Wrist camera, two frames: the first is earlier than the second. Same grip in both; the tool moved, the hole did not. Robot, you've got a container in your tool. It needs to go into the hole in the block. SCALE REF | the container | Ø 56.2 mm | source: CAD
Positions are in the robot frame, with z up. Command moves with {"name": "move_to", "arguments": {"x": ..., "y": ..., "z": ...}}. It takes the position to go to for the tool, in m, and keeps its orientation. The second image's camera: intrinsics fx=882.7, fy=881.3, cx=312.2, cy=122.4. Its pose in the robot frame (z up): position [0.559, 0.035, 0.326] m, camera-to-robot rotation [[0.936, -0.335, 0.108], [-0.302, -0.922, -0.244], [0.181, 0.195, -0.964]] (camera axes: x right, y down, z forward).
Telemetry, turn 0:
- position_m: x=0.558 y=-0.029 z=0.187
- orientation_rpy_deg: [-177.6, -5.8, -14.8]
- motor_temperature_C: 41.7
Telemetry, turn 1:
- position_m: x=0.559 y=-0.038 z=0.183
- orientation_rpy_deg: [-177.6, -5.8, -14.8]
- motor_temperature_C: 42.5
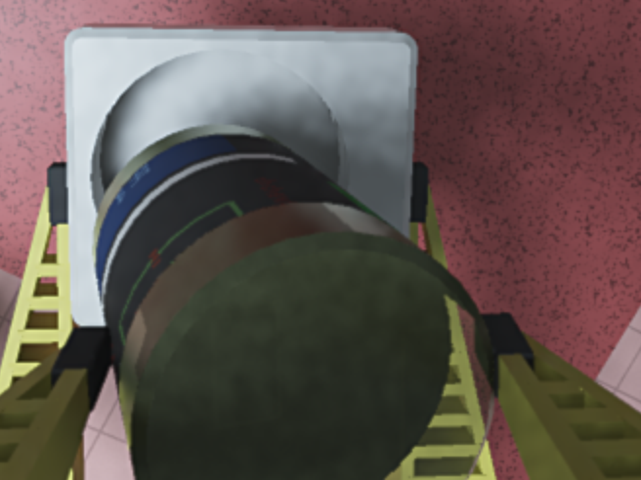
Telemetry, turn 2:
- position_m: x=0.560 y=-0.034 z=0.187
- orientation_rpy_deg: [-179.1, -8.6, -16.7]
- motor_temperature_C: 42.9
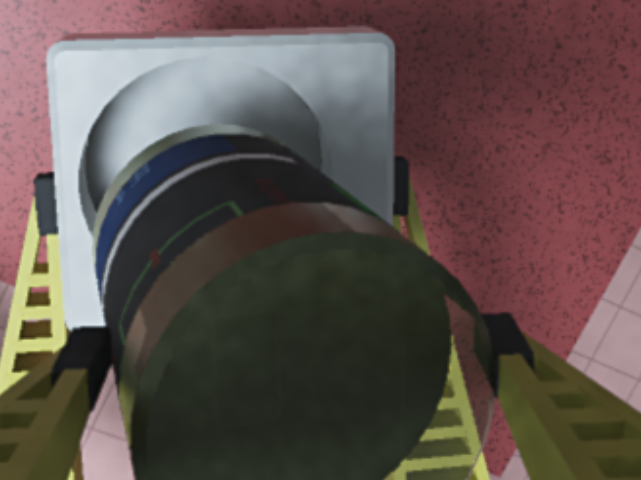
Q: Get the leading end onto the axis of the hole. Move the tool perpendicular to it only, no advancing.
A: {"name": "move_to", "arguments": {"x": 0.562, "y": -0.026, "z": 0.187}}
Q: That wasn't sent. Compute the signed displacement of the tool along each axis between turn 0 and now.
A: x=0.002 y=-0.005 z=0.000
